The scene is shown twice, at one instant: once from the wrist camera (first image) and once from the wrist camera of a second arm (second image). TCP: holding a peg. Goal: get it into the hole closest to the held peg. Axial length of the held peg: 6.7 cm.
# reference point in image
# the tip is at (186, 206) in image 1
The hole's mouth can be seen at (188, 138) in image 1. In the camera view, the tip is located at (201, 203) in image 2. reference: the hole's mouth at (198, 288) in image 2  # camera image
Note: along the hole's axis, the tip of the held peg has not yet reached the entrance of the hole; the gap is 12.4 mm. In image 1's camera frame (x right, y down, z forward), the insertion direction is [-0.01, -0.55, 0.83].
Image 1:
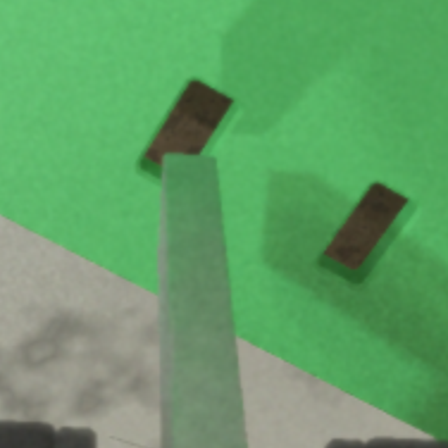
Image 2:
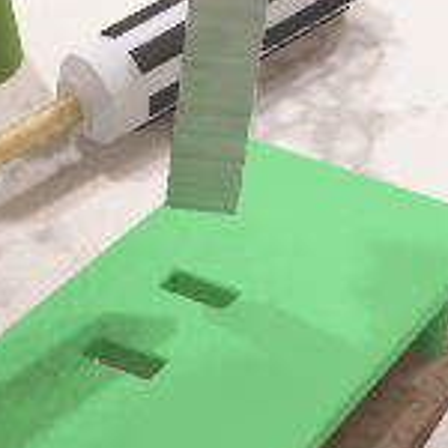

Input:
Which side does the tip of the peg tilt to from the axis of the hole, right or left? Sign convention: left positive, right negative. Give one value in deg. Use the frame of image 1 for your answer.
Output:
1
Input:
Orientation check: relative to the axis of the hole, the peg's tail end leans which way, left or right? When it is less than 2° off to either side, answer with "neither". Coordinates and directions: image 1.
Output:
neither
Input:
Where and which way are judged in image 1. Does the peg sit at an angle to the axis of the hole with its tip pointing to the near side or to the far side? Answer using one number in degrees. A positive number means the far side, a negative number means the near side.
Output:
2
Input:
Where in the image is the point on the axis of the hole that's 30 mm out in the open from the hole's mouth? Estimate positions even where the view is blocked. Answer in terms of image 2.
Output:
(220, 74)
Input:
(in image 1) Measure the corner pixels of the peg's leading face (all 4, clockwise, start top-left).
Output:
(163, 152), (216, 155), (208, 257), (157, 255)
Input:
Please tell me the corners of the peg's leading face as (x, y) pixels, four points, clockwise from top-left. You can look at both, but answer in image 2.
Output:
(166, 191), (237, 199), (236, 216), (164, 208)
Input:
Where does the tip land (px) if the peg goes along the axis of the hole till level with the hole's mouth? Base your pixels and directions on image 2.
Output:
(192, 287)
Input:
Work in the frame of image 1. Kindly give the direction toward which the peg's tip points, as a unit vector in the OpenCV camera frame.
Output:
[-0.04, -0.53, 0.85]
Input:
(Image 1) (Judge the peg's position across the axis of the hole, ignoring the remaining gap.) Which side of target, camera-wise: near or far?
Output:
Far.
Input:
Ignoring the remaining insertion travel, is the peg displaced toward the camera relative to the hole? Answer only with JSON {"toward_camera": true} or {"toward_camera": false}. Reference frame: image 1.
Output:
{"toward_camera": false}
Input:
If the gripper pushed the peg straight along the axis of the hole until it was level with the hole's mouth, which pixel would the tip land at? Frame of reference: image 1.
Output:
(185, 145)
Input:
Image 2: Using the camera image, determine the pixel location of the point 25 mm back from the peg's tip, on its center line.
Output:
(226, 15)
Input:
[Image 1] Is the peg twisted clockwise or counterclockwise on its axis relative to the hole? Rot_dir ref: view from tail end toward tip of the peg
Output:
counterclockwise
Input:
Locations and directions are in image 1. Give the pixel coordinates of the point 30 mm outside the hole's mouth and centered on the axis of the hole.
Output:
(190, 302)
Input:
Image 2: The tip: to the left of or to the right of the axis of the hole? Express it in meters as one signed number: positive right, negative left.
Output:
-0.0008
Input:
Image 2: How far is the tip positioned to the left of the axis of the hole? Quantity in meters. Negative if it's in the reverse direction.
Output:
0.0008
